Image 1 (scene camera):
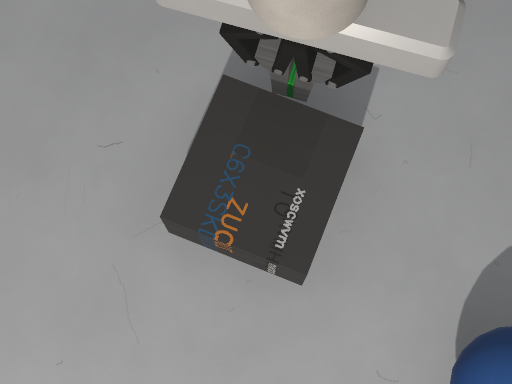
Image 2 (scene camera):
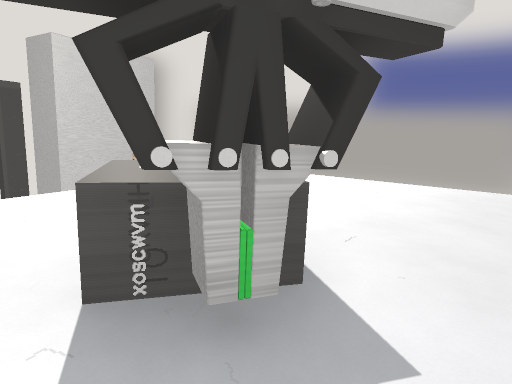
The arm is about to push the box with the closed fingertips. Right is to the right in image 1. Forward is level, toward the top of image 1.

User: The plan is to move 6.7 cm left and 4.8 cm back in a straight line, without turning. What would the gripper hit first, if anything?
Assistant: The box
